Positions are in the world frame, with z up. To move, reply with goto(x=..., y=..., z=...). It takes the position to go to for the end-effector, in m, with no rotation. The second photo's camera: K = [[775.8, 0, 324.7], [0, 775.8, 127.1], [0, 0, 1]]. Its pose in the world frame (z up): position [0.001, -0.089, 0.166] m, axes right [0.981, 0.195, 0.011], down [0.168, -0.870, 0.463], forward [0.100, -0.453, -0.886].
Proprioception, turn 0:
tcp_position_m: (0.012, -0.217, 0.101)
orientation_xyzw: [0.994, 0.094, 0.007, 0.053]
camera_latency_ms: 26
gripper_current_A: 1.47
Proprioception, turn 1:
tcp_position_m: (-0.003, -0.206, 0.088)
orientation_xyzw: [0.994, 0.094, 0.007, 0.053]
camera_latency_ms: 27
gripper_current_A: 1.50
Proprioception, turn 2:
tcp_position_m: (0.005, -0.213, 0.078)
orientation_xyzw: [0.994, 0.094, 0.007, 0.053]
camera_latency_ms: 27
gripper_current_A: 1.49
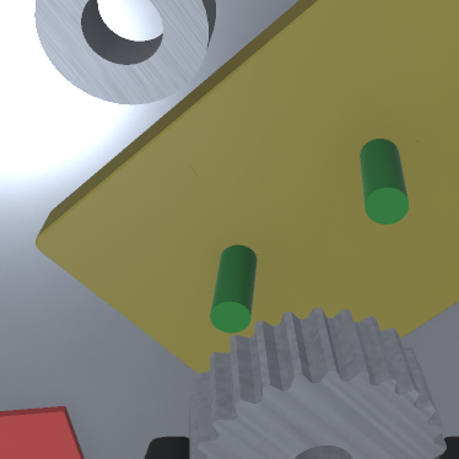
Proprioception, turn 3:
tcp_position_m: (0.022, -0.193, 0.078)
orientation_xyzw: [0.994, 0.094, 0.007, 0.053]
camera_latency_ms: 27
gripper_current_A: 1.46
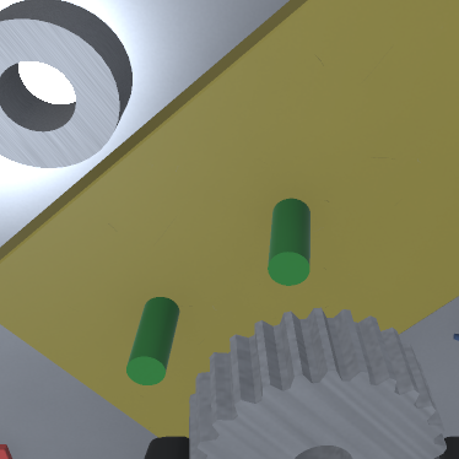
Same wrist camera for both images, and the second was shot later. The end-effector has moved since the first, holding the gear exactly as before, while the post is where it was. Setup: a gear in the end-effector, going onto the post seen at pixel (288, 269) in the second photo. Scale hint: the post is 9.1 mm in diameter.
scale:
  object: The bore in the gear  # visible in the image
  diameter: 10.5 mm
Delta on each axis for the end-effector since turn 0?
(0.010, 0.024, -0.023)
